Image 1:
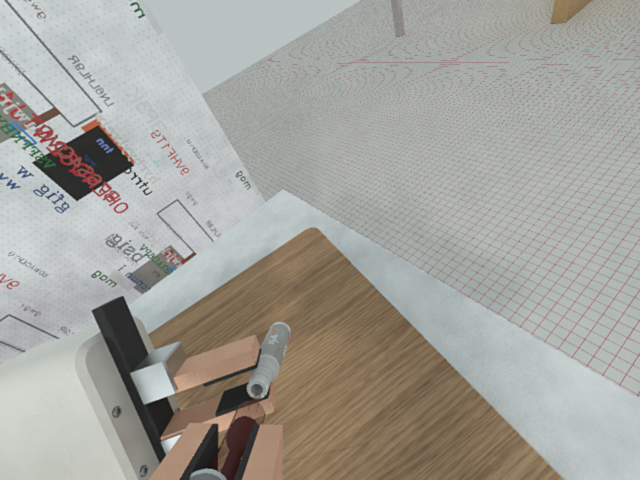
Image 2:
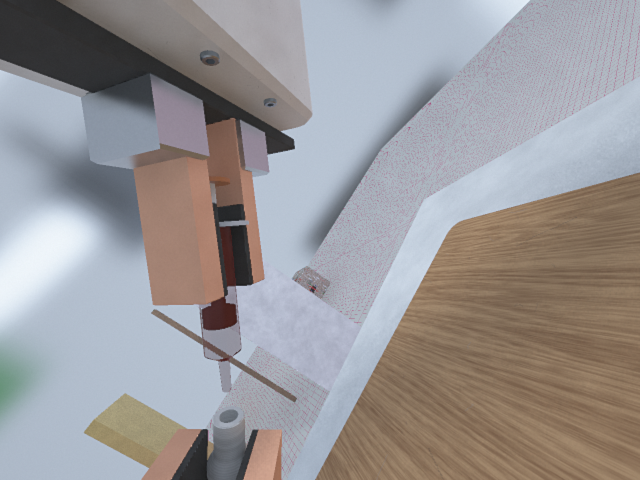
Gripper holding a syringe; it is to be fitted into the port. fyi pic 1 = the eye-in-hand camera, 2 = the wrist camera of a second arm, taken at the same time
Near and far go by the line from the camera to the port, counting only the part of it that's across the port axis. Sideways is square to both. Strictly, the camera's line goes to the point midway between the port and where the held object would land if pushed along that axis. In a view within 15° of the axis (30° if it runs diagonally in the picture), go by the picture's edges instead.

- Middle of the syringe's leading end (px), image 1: (257, 395)
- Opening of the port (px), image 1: (256, 389)
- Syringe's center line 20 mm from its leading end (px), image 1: (247, 422)
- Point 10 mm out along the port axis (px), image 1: (251, 402)
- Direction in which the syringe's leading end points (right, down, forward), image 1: [0.01, -0.04, 1.00]
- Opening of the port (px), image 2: (228, 415)
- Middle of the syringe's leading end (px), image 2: (226, 389)
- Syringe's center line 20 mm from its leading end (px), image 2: (221, 336)
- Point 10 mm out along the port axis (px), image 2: (227, 390)
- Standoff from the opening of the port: 0.79 cm
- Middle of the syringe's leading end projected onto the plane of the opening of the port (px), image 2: (227, 409)
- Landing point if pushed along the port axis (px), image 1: (261, 385)
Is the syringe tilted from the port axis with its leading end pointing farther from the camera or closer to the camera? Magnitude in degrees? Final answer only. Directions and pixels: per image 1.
6° farther
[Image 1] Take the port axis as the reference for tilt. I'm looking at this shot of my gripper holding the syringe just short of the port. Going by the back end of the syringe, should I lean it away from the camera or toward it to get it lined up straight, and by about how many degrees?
Away from the camera, 6°
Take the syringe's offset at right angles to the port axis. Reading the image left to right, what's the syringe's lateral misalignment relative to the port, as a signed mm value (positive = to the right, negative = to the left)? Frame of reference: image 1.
+1.6 mm
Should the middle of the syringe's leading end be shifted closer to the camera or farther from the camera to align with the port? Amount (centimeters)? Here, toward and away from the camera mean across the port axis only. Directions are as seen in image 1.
0.31 cm farther
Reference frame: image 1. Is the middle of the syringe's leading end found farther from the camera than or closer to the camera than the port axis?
Closer
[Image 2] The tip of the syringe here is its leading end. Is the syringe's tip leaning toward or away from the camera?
It's leaning toward the camera.
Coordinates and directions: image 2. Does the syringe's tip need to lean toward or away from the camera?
It needs to lean away from the camera.
